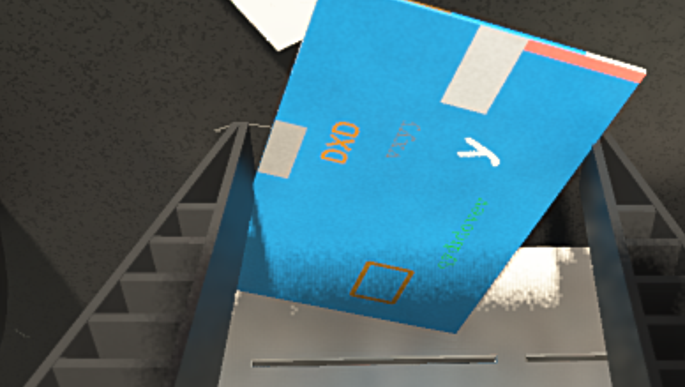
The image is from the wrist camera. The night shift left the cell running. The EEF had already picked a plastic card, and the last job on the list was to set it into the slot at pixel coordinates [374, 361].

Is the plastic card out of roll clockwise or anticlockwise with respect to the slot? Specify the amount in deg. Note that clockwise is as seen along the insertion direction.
1° clockwise
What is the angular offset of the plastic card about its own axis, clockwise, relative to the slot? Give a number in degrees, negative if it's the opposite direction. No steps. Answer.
1
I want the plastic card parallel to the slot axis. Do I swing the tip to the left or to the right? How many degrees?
20° right
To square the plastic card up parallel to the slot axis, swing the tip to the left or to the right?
Right
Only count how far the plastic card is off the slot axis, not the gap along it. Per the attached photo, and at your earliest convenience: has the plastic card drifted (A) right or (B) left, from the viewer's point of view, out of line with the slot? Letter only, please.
B
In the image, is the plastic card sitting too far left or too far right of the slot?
Left
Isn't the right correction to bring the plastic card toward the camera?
Yes
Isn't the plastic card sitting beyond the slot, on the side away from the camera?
Yes
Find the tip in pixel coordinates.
(340, 309)
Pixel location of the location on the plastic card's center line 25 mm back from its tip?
(375, 246)
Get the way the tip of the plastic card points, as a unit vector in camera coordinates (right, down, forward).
[-0.35, 0.61, 0.71]
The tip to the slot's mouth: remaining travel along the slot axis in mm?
11 mm
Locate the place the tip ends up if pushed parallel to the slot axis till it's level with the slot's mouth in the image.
(344, 335)
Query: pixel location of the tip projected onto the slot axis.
(371, 336)
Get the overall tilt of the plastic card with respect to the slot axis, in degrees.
20
